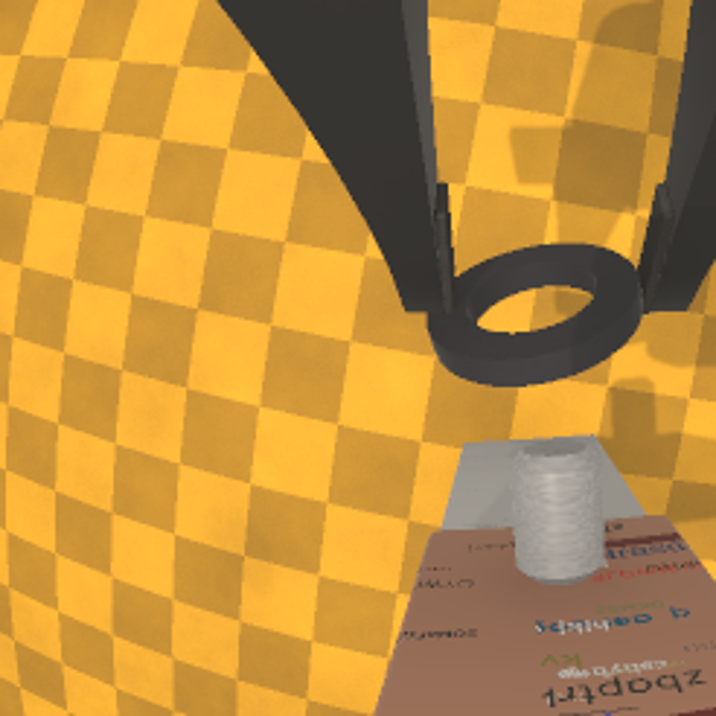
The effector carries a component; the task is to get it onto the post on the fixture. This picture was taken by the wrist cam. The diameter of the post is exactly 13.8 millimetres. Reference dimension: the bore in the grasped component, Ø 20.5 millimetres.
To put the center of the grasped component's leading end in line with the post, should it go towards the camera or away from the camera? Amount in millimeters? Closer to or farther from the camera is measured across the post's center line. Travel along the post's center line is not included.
5.0 mm towards
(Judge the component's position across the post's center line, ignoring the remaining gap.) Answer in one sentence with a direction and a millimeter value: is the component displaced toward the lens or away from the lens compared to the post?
It is displaced 5.0 mm away from the lens.
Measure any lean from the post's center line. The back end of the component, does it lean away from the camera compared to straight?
No
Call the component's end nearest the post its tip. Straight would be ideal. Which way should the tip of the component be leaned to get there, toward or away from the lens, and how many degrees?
Toward the lens, 30°
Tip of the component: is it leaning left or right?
Right.
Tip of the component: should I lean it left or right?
Left.
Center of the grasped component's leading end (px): [537, 320]
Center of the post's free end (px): [554, 448]
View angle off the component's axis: 58°
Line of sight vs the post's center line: 76°
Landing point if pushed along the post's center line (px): [544, 441]
